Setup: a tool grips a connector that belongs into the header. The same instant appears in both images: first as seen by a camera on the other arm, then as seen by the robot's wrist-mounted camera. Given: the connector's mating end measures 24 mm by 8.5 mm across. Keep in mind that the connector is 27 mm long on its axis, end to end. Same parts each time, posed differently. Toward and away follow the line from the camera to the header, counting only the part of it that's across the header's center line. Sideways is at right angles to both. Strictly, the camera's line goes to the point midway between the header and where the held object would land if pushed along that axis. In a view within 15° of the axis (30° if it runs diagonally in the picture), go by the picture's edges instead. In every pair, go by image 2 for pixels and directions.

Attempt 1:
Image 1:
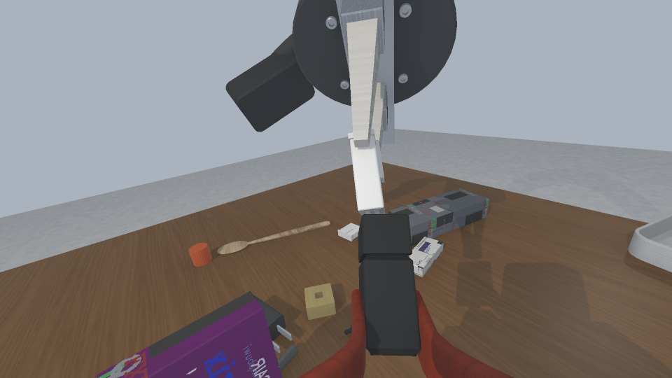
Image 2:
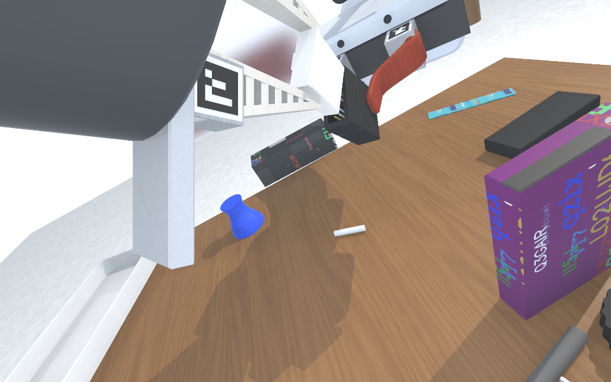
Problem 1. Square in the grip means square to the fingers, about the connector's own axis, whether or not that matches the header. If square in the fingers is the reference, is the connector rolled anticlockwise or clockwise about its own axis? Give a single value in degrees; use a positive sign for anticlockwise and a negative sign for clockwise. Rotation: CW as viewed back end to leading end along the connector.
-1
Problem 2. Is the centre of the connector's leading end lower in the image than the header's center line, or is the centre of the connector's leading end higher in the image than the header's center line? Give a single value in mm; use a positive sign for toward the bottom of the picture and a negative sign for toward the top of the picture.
-2.1
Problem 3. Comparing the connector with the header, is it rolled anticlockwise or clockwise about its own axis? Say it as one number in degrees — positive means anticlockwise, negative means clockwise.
-10
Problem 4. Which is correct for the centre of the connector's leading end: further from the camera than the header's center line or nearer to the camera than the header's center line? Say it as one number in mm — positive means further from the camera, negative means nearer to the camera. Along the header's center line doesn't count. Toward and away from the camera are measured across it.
-0.9
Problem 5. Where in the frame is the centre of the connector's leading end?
(333, 91)
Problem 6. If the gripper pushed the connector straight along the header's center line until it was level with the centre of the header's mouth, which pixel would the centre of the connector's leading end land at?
(337, 94)

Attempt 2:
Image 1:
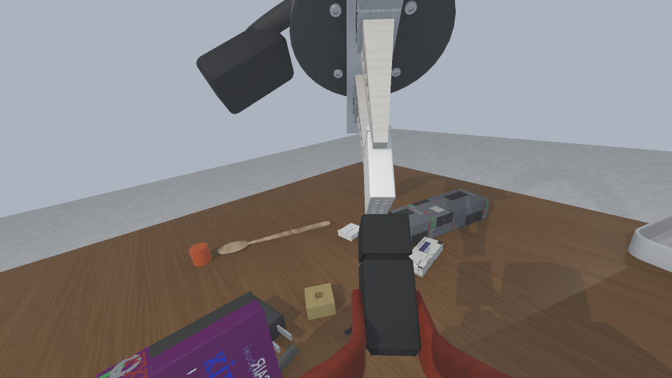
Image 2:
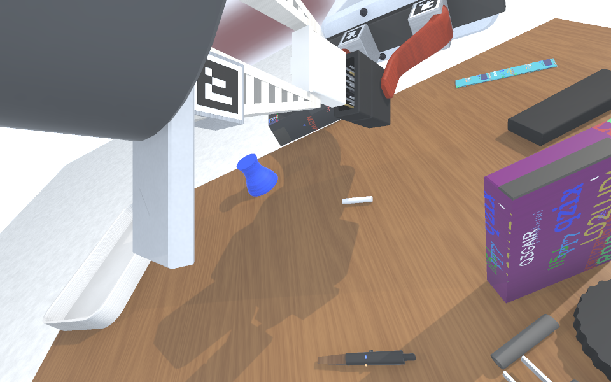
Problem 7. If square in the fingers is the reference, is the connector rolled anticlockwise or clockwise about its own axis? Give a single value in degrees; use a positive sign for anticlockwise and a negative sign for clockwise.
0
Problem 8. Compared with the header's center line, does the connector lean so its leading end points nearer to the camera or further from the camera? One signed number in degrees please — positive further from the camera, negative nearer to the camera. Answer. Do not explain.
0
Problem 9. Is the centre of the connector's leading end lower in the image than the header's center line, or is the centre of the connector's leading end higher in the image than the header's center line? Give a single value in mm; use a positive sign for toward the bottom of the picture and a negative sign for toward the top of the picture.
0.0
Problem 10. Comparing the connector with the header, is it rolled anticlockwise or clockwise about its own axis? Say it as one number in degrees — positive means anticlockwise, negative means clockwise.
0
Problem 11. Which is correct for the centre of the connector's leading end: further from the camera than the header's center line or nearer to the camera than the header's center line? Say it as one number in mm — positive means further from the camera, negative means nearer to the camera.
0.0
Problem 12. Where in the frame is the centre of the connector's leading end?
(338, 80)
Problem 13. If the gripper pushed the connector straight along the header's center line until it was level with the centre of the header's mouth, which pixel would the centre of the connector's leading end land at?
(346, 84)

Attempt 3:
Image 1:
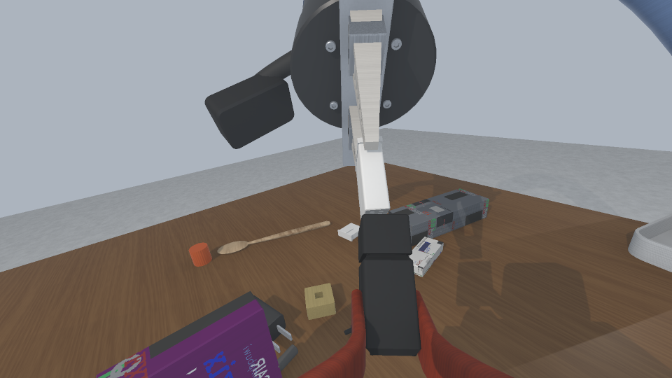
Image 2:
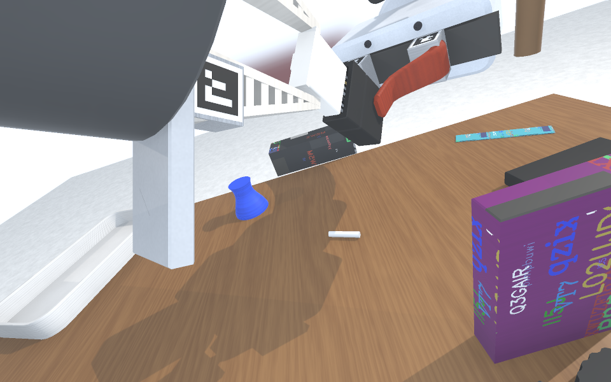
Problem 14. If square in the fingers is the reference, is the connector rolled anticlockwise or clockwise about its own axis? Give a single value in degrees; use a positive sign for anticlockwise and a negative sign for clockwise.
-1
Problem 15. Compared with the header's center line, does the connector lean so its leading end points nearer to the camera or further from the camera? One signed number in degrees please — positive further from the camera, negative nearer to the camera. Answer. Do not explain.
+2
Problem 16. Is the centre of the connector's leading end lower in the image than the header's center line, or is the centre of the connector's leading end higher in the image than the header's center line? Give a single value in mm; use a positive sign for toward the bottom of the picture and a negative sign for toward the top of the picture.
+0.9
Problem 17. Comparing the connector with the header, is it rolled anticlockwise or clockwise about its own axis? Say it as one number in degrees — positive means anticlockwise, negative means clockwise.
0
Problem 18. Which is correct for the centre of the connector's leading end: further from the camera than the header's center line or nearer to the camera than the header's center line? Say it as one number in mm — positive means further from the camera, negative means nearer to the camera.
-2.9
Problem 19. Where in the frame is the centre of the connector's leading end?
(335, 92)
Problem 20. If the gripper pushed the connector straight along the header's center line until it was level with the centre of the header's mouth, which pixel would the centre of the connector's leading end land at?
(339, 95)

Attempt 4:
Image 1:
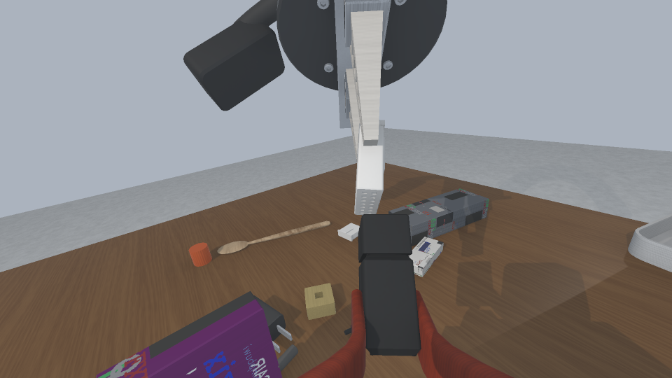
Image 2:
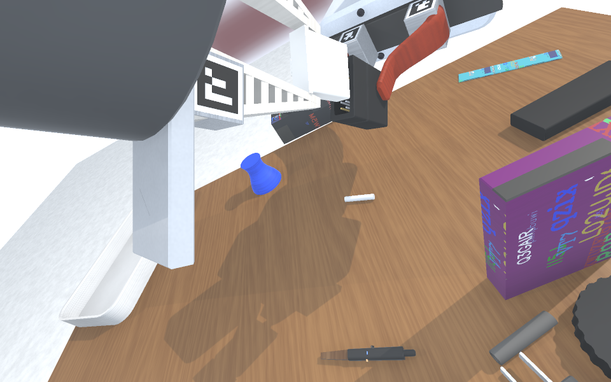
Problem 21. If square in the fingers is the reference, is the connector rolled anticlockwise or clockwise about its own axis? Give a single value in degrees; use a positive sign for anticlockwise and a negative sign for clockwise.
0
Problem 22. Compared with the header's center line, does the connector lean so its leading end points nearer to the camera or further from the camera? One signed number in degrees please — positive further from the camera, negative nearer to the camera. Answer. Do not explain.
-1
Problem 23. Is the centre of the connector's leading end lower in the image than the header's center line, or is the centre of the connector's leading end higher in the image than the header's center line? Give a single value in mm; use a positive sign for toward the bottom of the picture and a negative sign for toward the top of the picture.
-6.1
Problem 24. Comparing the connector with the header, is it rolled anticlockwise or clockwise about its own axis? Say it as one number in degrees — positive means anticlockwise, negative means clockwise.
0
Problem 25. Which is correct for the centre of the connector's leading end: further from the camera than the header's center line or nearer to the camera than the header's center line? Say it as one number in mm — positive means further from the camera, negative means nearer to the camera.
-1.7
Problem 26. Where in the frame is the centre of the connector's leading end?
(341, 74)
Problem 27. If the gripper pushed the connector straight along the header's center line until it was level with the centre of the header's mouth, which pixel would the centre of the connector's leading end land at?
(349, 77)

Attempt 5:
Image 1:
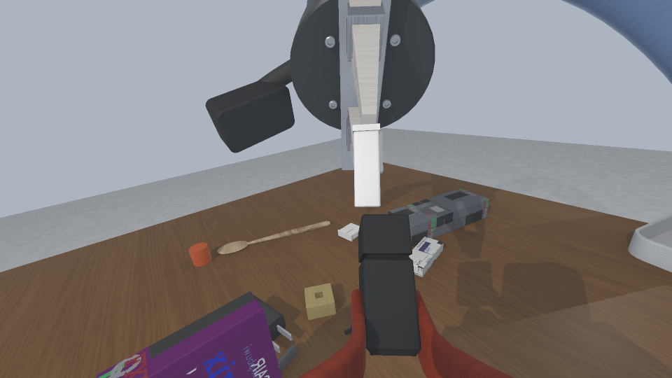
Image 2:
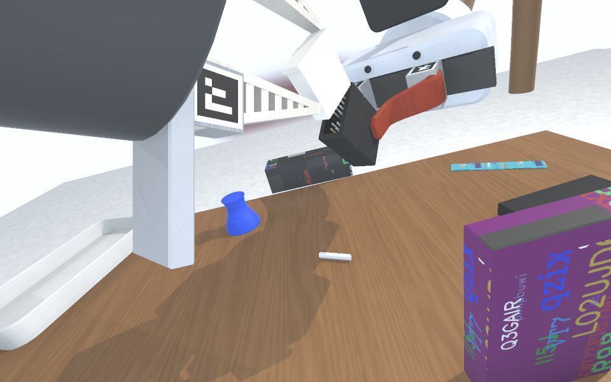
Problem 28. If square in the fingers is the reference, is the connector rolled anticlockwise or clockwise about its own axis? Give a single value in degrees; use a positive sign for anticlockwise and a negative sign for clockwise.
-6
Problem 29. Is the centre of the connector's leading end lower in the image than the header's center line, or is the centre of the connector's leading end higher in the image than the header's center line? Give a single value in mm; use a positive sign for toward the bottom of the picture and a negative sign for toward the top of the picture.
-2.2
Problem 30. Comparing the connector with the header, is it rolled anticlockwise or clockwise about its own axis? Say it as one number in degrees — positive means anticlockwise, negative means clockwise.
-5
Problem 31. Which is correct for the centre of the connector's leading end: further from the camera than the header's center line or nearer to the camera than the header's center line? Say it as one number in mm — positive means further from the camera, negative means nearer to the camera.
-3.3
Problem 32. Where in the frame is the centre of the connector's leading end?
(333, 102)
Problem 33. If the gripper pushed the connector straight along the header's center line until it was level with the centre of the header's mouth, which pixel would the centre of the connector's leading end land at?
(341, 110)
